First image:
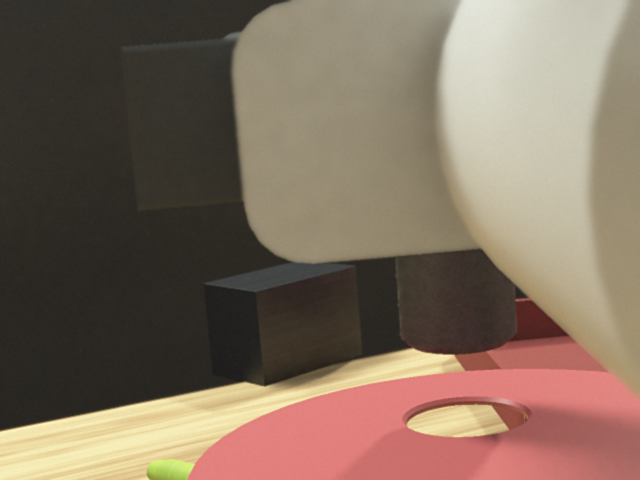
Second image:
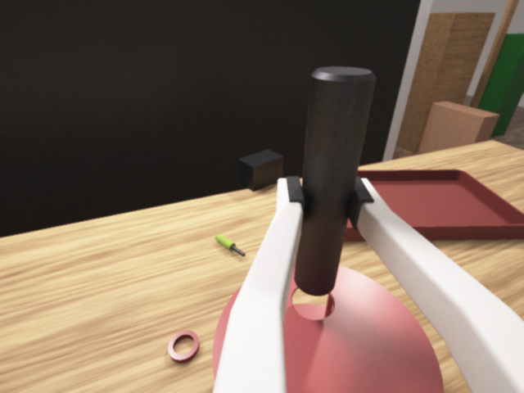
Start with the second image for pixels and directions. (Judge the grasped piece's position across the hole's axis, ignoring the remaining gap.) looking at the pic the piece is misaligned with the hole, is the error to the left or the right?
to the left
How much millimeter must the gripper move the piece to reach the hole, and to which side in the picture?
1 mm to the right
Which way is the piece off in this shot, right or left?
It's off to the left.
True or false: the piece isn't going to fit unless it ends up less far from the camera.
True
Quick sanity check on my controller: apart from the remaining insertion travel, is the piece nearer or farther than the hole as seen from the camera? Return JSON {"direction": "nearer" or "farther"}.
{"direction": "farther"}
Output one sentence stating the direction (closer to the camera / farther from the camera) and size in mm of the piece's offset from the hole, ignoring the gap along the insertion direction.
The piece is 1 mm farther from the camera.
